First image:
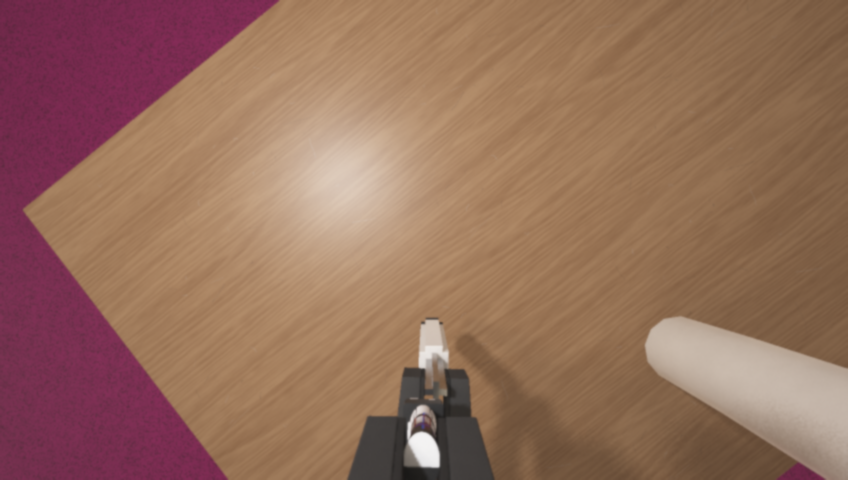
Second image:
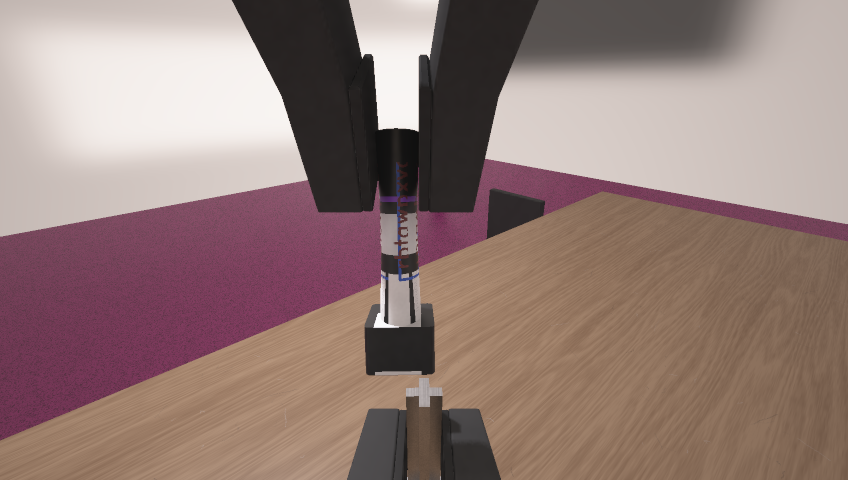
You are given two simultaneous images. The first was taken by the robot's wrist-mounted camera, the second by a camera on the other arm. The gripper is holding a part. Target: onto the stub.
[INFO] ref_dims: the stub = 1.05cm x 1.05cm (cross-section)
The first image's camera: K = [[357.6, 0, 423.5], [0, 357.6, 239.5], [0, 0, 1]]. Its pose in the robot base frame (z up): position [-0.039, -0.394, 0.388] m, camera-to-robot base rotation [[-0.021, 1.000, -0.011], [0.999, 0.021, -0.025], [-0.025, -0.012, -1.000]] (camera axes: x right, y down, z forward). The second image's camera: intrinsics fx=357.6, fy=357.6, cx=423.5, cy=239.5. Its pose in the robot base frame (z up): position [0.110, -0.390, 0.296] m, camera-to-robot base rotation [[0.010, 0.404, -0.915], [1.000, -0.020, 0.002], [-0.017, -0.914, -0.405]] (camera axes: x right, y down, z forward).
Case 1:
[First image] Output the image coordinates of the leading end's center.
[423, 419]
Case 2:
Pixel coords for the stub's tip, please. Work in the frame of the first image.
[436, 392]
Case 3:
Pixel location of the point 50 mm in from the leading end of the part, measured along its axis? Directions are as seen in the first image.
[421, 454]
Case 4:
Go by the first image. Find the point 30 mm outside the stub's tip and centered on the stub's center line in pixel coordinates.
[438, 423]
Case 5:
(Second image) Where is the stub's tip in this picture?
[424, 391]
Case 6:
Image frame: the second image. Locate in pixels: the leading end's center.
[401, 358]
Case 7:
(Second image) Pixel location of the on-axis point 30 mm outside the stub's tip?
[424, 305]
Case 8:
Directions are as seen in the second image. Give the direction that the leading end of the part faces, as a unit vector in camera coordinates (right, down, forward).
[0.01, 0.99, 0.16]
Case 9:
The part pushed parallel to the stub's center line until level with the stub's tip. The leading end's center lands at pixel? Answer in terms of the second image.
[403, 405]
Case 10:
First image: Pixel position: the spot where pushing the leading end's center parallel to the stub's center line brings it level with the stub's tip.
[423, 402]
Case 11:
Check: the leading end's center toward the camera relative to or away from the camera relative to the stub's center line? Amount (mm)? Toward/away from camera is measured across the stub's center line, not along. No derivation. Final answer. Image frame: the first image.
away, 4.6 mm
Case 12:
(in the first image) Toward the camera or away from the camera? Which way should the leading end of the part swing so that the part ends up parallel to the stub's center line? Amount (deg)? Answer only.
toward, 14.9 degrees
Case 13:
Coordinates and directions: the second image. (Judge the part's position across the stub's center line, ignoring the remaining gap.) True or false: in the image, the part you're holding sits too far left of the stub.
True
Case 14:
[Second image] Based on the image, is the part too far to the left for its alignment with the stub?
Yes
